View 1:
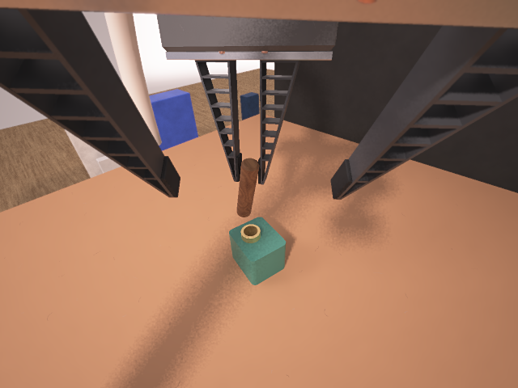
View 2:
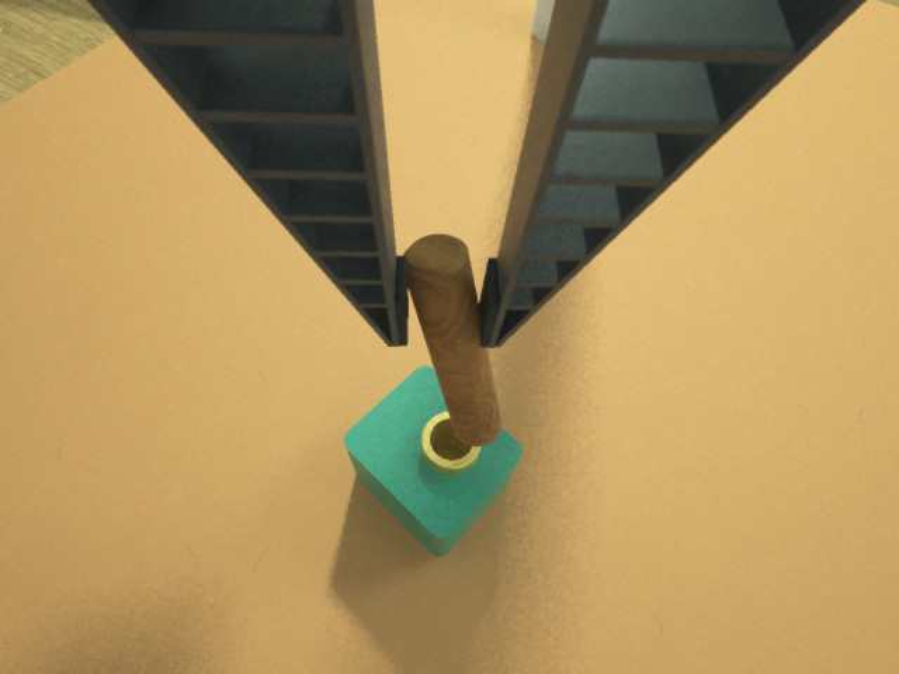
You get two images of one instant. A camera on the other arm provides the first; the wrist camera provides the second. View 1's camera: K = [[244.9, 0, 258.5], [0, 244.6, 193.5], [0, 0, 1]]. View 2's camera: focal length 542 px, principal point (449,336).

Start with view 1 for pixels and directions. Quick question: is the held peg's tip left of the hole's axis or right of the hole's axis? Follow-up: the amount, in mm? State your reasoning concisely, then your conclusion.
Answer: Tip at (243,212), hole at (250,230)
Gap along the axis ≈ 25.9 mm
Pushed straight in, it lands at (245,227)
Its miss has a component of 5.2 px left
Scale that way ≈ 0.78 px/mm
Offset = 5.2 / 0.78 = 6.7 mm
So: Left, 6.7 mm
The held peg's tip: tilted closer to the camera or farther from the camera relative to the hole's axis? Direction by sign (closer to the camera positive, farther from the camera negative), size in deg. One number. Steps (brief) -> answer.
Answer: Tip at (243,212)
50 mm back along its center line: (247,186)
If it were straight, that would be at (240,178)
The difference has a component of 6.8 px closer to the camera
At about 0.52 px/mm, that's 6.8 / 0.52 = 13.1 mm
Its back end leans asin(13.1 / 50) = 15° that way, so its tip points farther from the camera
So: -15
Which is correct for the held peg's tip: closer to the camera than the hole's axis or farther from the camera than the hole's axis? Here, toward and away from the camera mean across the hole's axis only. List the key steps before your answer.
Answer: View 1: tip at (243,212), hole at (250,230)
View 2: tip at (478,428), hole at (451,438)
Let g be the gap along the axis, d the offset away from view 1's camera, and s the offset to the right in view 1
s ≈ -6.7 mm
In view 1 it looks 23.4 mm out along the axis: 0.7 g + 0.72 d + 0.01 s = 23.4
In view 2 it looks 5.0 mm out along the axis: 0.34 g - 0.84 d - 0.42 s = 5.0
Solving: g = 25.6 mm, d = 7.7 mm
So: Farther
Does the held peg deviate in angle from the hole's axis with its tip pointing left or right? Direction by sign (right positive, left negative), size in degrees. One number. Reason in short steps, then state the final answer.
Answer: Tip at (243,212)
50 mm back along its center line: (247,186)
If it were straight, that would be at (240,178)
The difference has a component of 6.2 px right
At about 0.92 px/mm, that's 6.2 / 0.92 = 6.7 mm
Its back end leans asin(6.7 / 50) = 8° that way, so its tip points left
So: -8
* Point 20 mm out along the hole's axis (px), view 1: (249,219)
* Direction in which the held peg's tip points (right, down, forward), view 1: [-0.13, 0.61, 0.78]
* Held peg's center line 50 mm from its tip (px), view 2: (455,339)
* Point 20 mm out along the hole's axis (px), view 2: (453,421)
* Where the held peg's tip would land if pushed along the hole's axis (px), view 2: (473,450)
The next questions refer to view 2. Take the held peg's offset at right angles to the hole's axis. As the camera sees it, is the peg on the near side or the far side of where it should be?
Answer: the near side
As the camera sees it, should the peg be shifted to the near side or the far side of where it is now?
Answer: the far side
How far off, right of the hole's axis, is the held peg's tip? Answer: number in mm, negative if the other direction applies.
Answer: 9.6
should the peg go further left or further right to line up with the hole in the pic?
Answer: further left
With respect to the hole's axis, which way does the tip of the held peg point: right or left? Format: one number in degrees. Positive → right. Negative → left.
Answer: 14
